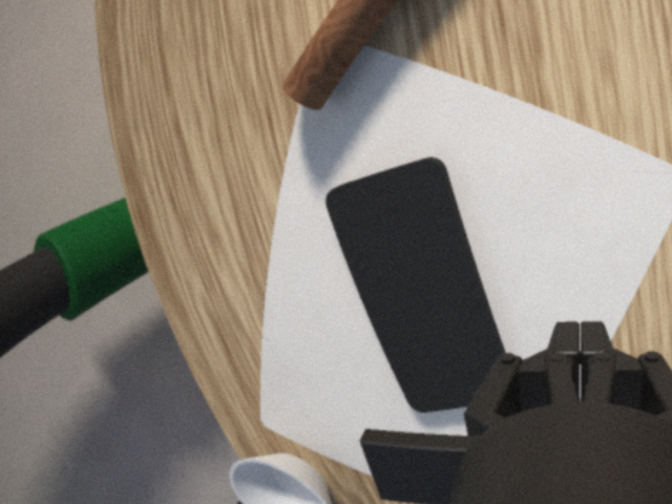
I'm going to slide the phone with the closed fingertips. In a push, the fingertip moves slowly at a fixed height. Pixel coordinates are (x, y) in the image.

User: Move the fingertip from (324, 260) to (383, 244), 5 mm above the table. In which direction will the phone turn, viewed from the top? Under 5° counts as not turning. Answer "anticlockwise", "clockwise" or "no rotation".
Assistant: clockwise
